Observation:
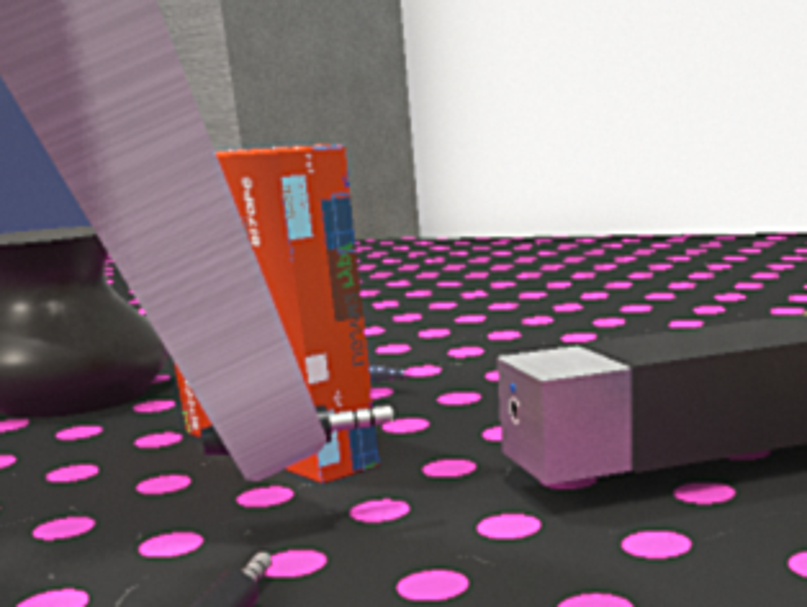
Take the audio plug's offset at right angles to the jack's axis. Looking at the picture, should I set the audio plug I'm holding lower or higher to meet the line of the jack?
lower
